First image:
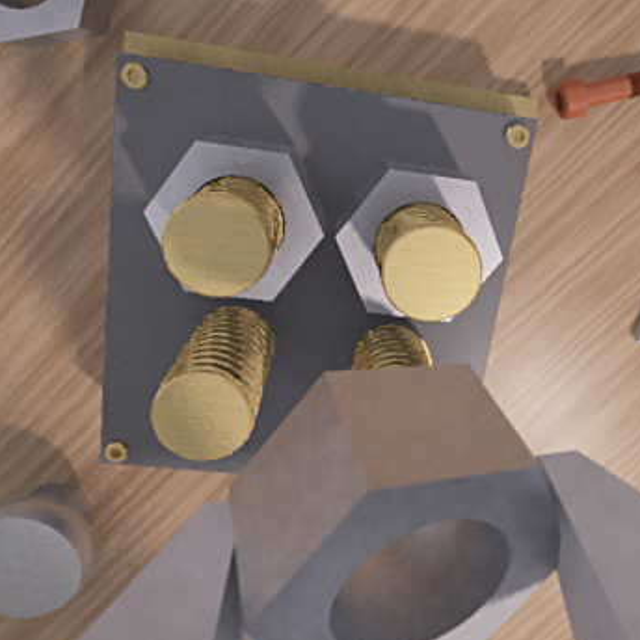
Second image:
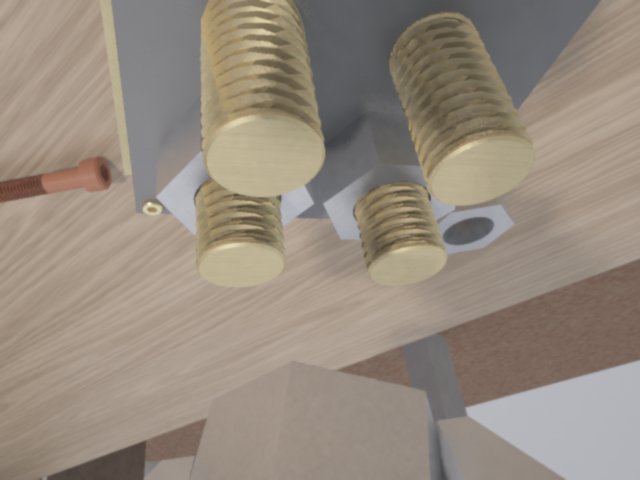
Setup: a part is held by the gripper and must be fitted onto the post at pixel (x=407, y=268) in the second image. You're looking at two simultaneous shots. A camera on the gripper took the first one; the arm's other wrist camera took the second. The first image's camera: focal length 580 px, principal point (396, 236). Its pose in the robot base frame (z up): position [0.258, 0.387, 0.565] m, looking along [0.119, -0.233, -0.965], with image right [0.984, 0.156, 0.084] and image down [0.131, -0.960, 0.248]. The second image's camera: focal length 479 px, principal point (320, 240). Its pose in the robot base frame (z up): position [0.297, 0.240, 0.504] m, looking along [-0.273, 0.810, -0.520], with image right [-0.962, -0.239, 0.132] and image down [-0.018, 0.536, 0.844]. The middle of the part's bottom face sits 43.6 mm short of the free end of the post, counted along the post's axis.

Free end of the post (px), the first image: (216, 247)
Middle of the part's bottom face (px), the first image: (375, 466)
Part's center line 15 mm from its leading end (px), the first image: (409, 552)
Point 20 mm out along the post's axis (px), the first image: (192, 277)
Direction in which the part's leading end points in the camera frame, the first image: [-0.33, -0.43, 0.84]
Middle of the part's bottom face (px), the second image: (329, 422)
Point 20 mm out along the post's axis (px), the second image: (425, 334)
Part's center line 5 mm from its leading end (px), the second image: (326, 449)
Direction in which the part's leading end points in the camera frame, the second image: [0.11, -0.70, 0.70]
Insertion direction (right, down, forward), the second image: [-0.13, -0.84, 0.52]
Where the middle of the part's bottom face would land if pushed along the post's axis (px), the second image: (303, 229)
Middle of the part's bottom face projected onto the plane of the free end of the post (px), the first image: (366, 345)
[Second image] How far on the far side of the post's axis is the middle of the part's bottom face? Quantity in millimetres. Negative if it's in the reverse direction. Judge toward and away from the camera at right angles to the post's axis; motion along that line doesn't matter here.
-31.3
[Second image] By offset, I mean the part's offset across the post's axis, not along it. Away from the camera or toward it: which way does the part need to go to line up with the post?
away
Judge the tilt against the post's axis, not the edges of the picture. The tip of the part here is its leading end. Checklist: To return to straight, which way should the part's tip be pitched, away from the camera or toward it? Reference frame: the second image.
The tip should be pitched 16° toward the camera.
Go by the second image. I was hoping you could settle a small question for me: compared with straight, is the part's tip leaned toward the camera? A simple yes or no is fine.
No
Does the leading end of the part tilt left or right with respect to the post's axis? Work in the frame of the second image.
Right
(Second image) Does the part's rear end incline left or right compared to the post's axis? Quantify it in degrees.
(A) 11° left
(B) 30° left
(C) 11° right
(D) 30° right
A
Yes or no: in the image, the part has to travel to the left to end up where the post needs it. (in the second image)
No
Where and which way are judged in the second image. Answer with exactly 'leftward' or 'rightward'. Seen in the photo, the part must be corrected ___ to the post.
rightward
